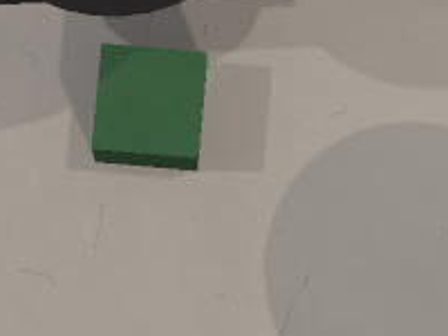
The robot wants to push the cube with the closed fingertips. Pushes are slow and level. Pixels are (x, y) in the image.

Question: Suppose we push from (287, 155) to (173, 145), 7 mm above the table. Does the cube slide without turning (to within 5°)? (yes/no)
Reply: no
